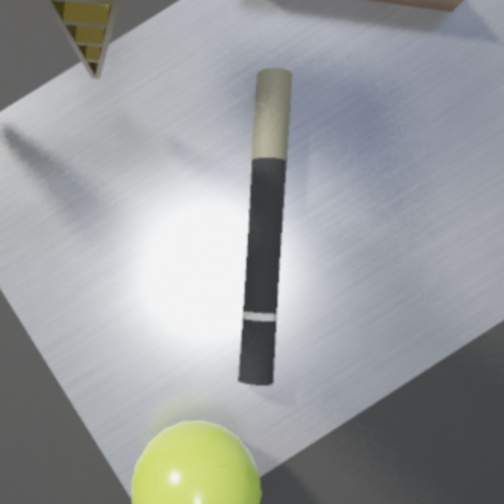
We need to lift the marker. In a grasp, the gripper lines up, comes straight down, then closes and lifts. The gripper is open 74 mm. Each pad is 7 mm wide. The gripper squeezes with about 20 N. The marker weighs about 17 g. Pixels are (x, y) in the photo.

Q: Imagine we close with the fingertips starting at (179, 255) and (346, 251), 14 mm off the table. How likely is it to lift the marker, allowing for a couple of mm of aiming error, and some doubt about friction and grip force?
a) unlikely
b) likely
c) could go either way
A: a
